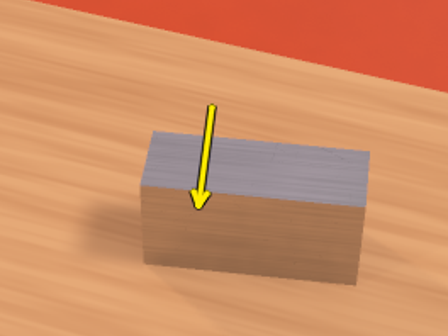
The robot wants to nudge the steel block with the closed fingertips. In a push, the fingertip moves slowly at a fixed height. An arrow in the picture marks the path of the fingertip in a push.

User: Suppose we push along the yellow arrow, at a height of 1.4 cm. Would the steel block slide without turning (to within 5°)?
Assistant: No.
